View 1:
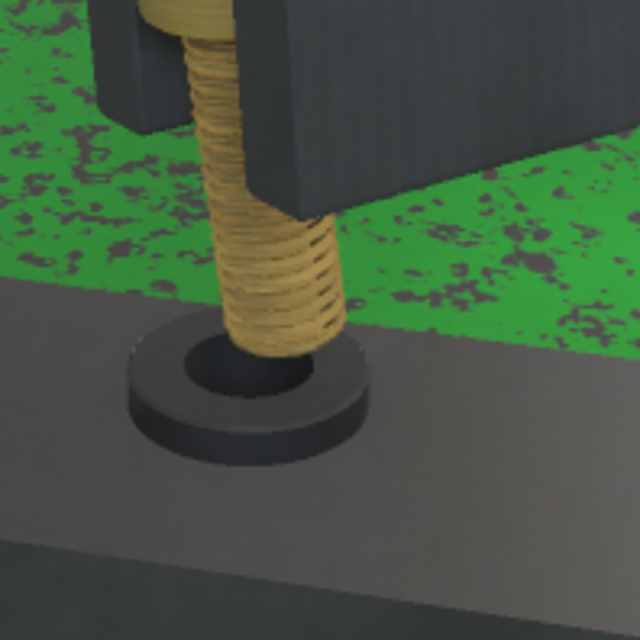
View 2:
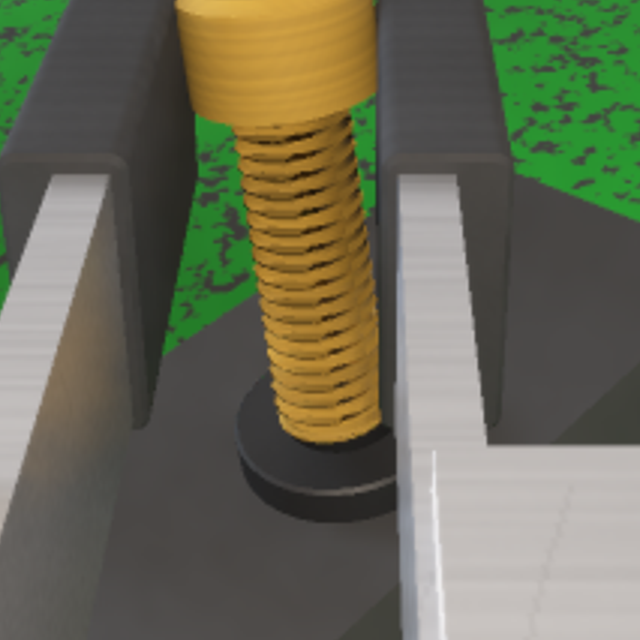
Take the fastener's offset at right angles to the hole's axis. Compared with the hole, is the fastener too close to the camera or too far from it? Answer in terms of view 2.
Too close

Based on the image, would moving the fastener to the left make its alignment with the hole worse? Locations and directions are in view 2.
Yes

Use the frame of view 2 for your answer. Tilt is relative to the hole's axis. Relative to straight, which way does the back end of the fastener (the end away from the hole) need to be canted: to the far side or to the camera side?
Camera side

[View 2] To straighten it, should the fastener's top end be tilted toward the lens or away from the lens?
Toward the lens, 8 degrees.
